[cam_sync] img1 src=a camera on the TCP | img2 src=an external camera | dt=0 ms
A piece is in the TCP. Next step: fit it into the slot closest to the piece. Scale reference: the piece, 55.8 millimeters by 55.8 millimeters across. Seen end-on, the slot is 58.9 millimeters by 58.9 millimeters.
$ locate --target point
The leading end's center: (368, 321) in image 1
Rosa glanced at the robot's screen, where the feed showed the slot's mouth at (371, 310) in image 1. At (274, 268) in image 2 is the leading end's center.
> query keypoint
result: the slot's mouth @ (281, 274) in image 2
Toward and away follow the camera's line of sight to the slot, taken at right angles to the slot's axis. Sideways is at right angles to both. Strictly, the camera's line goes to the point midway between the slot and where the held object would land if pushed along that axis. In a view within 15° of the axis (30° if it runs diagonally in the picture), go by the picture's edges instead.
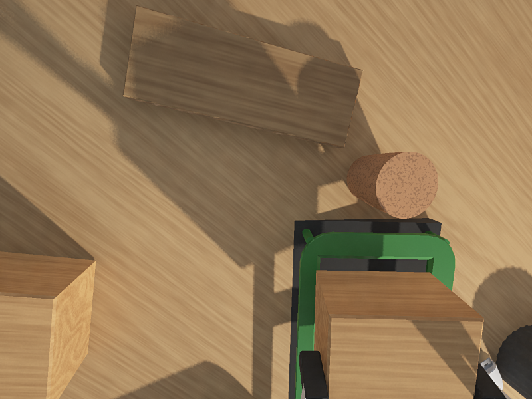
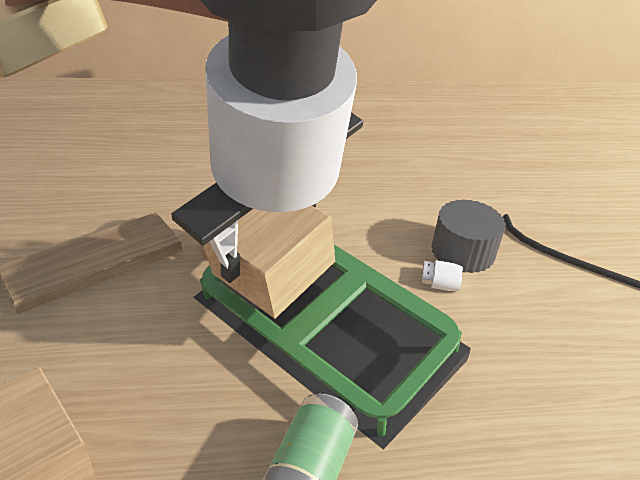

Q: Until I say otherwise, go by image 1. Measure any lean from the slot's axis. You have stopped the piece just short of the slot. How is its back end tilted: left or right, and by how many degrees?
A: Left, 3°

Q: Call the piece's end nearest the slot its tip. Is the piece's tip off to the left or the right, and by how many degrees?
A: The right, 3°

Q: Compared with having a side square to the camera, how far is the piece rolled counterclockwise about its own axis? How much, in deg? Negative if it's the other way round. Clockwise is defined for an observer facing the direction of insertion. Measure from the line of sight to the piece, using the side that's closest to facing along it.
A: -27

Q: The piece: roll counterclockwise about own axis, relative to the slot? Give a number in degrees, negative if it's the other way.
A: 1
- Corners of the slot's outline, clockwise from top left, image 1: (320, 258), (429, 260), (418, 359), (315, 357)
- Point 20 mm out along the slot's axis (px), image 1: (385, 331)
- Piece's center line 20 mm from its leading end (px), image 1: (381, 346)
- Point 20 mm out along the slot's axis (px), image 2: (278, 254)
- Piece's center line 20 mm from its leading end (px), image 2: (269, 248)
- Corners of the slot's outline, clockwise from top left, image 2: (217, 278), (281, 230), (344, 270), (281, 326)
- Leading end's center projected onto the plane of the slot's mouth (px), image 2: (275, 279)
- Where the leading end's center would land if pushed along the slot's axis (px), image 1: (362, 310)

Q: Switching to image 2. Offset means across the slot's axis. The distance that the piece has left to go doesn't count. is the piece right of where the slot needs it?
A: no
